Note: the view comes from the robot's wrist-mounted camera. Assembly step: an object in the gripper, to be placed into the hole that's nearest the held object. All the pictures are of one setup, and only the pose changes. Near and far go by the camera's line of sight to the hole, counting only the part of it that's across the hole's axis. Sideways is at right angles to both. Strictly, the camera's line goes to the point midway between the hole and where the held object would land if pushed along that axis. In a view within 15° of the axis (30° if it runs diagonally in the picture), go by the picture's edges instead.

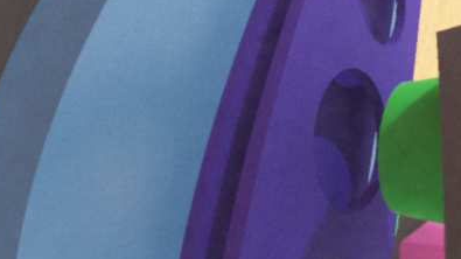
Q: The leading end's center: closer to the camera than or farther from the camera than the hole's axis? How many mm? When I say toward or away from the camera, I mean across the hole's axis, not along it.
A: Farther, 2.4 mm

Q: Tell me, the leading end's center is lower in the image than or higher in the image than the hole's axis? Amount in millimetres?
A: Lower, 1.2 mm

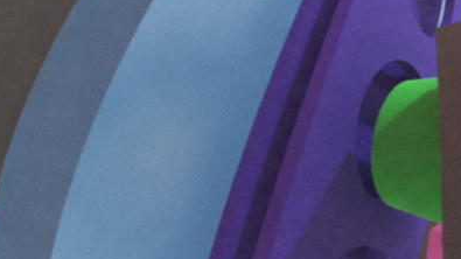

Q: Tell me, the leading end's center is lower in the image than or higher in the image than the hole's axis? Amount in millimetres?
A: Lower, 2.7 mm
